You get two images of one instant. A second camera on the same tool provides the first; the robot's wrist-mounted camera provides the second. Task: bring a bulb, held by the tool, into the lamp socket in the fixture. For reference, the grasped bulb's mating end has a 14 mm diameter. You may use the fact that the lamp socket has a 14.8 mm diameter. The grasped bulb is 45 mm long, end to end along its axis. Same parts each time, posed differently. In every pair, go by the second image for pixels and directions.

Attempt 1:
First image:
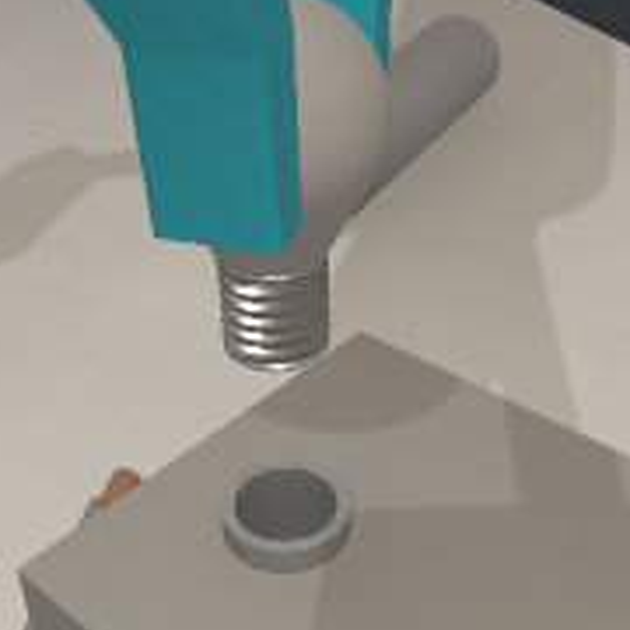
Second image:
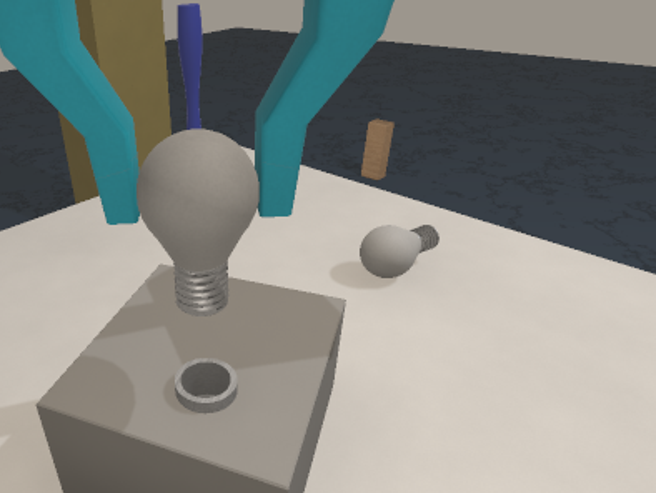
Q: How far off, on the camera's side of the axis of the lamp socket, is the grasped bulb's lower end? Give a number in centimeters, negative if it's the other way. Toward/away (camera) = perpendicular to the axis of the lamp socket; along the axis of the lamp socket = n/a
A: 0.00

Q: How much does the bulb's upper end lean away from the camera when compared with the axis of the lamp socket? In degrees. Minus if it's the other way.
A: 0
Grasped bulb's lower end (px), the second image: (202, 301)
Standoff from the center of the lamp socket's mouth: 2.82 cm

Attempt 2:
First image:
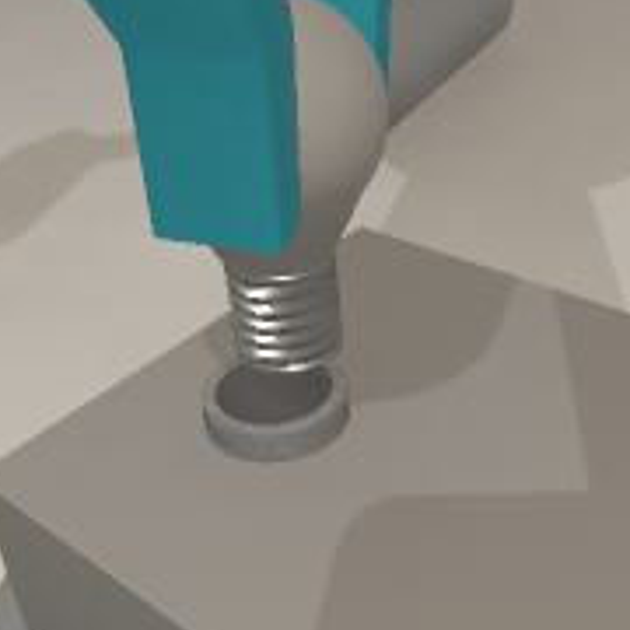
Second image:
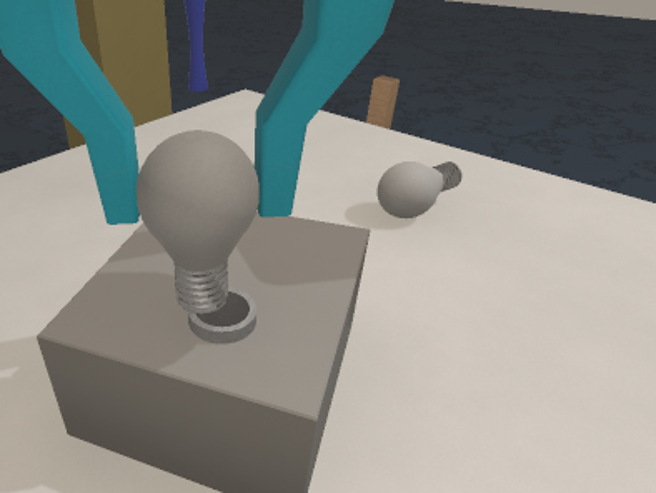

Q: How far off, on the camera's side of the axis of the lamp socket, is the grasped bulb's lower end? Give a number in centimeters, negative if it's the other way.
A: -0.07

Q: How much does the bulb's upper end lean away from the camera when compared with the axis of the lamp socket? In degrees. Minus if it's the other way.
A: 0
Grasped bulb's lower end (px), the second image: (202, 297)
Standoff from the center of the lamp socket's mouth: 0.32 cm

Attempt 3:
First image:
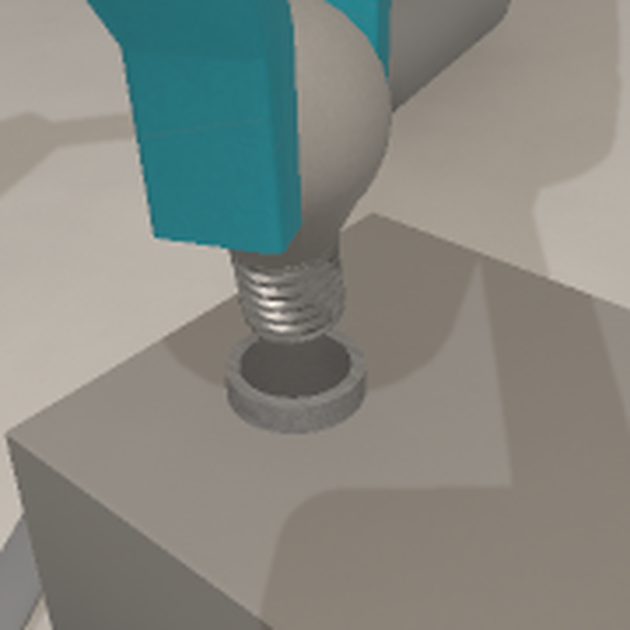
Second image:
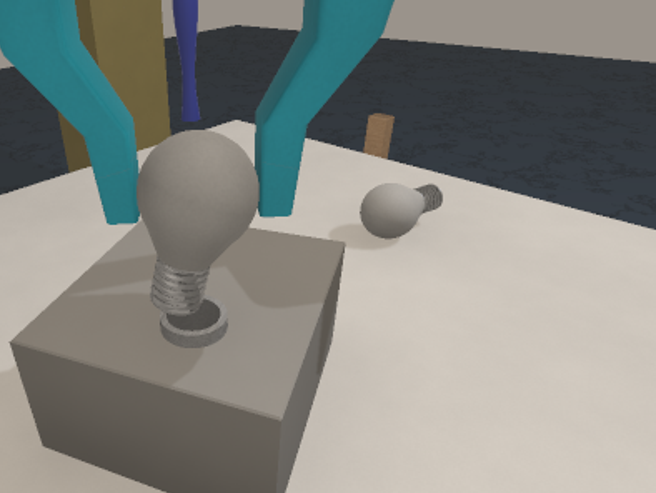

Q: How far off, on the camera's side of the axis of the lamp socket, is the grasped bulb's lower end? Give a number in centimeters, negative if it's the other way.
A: 0.12
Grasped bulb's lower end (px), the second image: (175, 300)
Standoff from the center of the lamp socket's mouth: 0.56 cm
